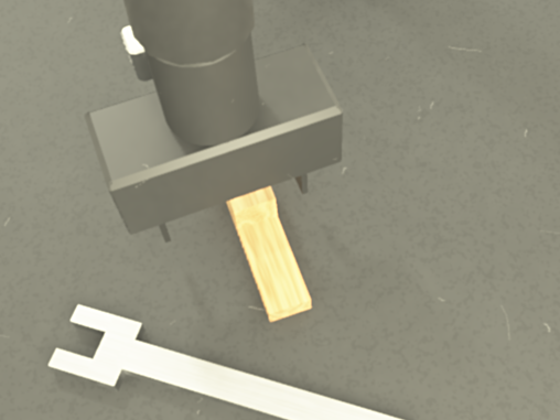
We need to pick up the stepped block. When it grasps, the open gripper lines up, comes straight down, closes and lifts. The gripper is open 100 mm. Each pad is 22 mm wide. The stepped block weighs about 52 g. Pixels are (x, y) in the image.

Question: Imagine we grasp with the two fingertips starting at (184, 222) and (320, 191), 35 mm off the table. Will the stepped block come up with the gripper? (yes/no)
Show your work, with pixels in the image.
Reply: Way in: clear.
The fingers overlap it by 3 mm from their tips.
Width at the pads: 31 mm
Once gripped, the pads press on it head-on.
Weight: about 52 g
Center of mass: (256, 219), 3 mm horizontally from the middle of where it's gripped
The pads can hold that.
Answer: yes
